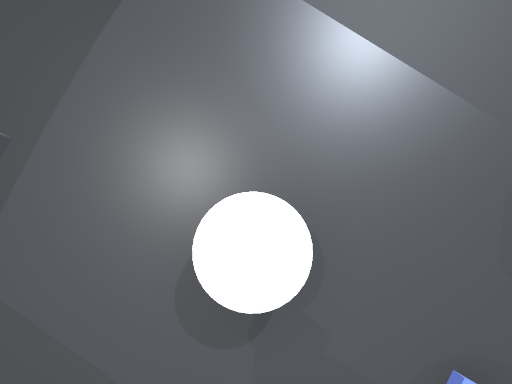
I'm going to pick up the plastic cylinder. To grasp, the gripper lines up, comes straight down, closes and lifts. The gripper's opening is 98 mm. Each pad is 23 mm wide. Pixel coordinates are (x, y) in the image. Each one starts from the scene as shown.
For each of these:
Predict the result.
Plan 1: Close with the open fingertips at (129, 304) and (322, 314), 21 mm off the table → It slips out as the fingers close.
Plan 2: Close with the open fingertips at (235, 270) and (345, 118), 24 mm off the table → A finger hits the plastic cylinder on the way in.
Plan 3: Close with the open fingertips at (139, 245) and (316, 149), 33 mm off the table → It slips out as the fingers close.
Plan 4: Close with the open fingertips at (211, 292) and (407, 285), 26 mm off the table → A finger hits the plastic cylinder on the way in.
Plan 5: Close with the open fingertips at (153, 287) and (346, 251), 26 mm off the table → It's held firmly, and lifts cleanly.
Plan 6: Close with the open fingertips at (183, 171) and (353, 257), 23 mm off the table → It's held firmly, and lifts cleanly.
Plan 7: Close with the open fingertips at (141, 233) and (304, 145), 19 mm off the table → It slips out as the fingers close.
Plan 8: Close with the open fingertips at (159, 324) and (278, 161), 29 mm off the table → It's held firmly, and lifts cleanly.
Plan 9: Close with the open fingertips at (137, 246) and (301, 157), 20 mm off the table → It slips out as the fingers close.
